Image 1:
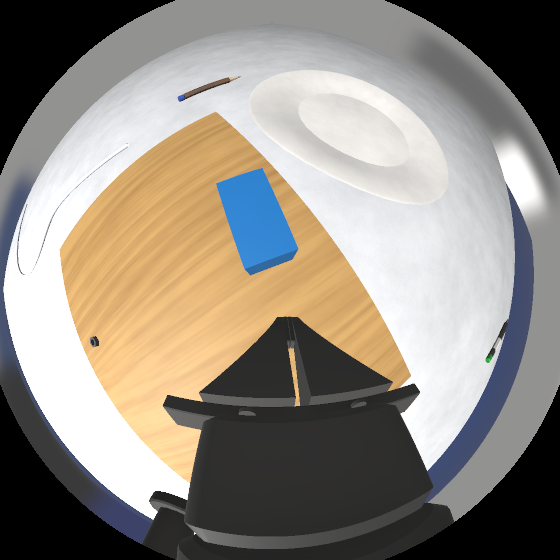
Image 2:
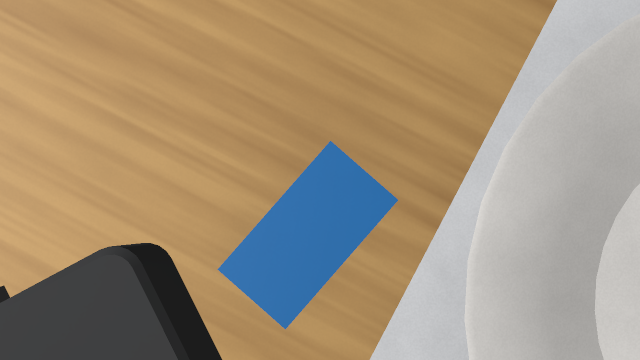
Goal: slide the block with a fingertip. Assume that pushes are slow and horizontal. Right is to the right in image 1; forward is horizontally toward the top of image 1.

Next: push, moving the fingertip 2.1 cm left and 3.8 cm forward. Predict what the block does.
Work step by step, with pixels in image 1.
The push goes from (287, 320) to (253, 258).
In image 1, it goes mostly up.
The center of mass is at (255, 221). Projected to the push's height, it's at (256, 226).
The push's line passes left of the center of mass.
Pushing up, left of the center of mass, turns it clockwise.
Answer: It slides, and turns clockwise by about 10° (seen from above).

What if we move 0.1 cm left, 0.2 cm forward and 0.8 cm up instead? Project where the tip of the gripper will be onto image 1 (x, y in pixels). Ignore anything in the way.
(286, 318)
